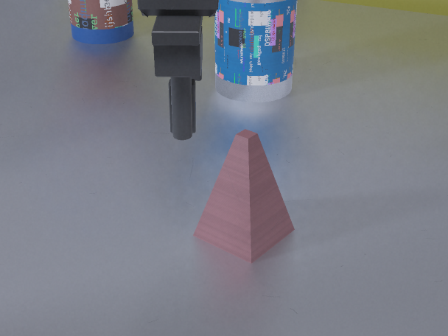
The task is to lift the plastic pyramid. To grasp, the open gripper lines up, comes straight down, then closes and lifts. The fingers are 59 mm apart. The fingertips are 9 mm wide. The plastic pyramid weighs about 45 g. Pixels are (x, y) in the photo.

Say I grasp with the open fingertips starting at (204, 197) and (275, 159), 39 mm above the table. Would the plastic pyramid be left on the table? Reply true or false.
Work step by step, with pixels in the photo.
Way in: clear.
The fingers overlap it by 26 mm from their tips.
Width at the pads: 22 mm
Once gripped, the pads press on it about 15° from head-on.
Weight: about 45 g
Center of mass: (244, 204), 0 mm horizontally from the middle of where it's gripped
The pads can hold that.
Answer: false
